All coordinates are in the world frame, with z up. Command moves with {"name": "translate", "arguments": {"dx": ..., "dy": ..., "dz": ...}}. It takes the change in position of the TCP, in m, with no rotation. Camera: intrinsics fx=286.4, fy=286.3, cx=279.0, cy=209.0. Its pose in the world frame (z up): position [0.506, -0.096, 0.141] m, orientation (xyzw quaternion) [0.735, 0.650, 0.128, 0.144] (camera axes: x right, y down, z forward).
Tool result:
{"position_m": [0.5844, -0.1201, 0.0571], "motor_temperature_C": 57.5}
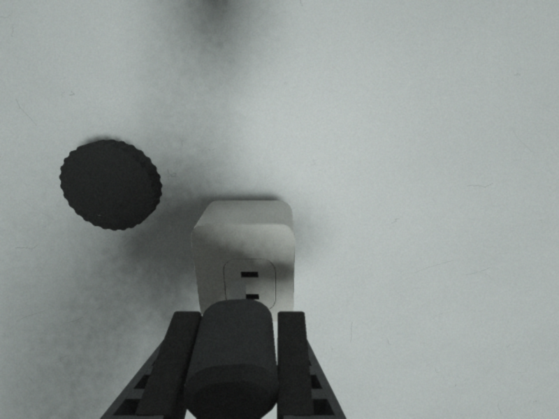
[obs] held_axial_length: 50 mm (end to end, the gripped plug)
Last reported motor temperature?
57.5 C
